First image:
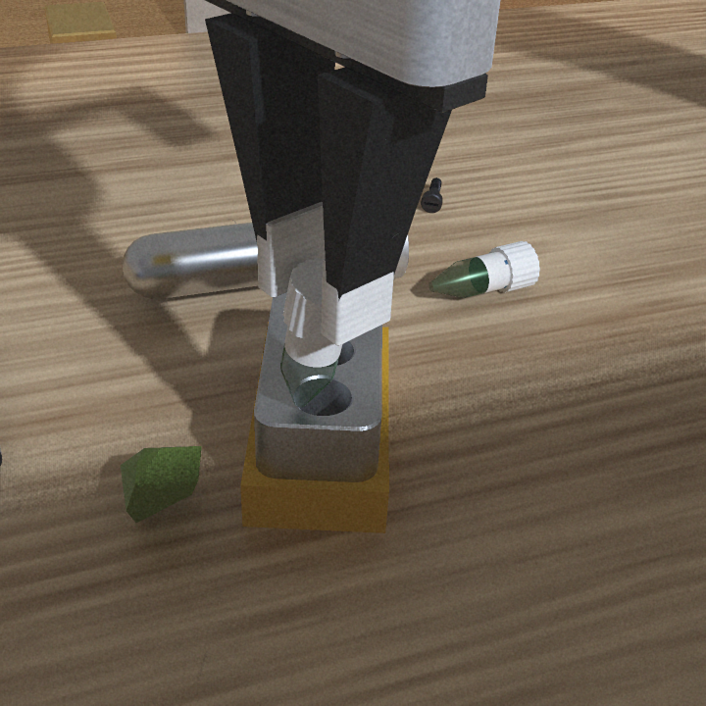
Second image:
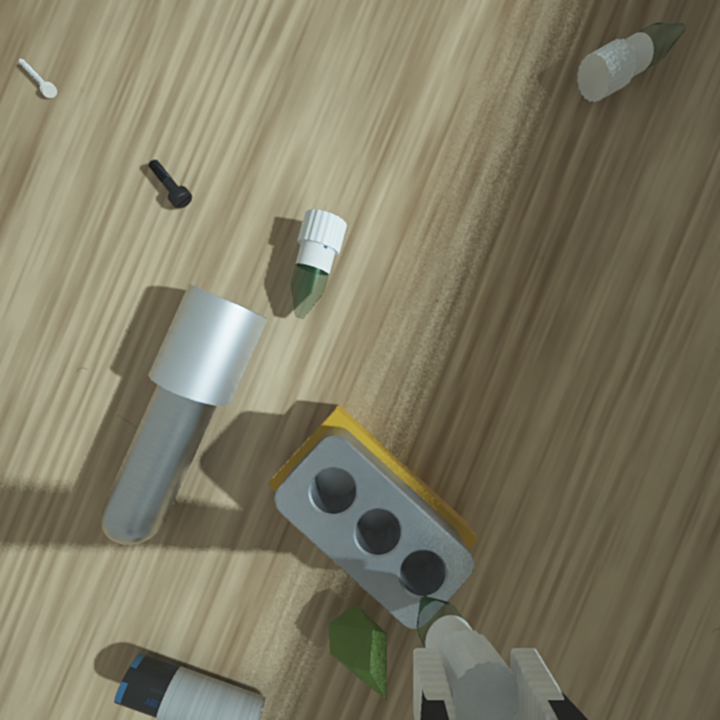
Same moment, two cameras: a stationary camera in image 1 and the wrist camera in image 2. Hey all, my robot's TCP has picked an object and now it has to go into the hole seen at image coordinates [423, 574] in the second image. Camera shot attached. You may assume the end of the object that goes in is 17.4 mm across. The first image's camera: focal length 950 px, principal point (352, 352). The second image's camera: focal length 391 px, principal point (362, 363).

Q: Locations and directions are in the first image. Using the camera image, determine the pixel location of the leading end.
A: (299, 402)

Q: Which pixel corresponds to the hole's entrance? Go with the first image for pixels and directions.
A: (322, 395)

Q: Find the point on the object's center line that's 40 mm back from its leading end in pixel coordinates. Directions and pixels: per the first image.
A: (320, 312)

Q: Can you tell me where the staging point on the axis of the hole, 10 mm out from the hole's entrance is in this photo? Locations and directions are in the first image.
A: (323, 371)

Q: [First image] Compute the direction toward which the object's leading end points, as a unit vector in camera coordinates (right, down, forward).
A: [-0.19, 0.71, 0.68]

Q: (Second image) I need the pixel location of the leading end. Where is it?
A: (424, 601)

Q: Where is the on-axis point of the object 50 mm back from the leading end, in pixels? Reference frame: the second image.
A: (482, 695)

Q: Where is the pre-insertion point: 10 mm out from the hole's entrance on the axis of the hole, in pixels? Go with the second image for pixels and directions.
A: (426, 587)

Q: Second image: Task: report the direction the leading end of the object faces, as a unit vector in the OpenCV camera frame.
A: [-0.18, 0.05, 0.98]

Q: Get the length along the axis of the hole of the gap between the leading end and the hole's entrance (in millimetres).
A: 2.4 mm

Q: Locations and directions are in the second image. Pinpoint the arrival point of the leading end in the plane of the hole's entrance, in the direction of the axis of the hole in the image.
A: (423, 597)

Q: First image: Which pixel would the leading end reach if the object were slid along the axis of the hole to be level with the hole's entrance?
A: (299, 407)

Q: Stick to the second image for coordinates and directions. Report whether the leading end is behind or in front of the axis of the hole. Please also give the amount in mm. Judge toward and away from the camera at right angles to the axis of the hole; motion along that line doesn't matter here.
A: Behind, 9.7 mm

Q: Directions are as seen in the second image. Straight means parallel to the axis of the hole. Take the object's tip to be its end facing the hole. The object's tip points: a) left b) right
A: a

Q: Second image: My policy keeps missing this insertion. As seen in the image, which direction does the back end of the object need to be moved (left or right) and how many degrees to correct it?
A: Left, 11 degrees

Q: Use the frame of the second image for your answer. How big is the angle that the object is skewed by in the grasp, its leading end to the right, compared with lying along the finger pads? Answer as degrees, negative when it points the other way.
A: -10

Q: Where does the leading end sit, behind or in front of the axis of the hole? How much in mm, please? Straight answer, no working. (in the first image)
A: In front, 6.6 mm
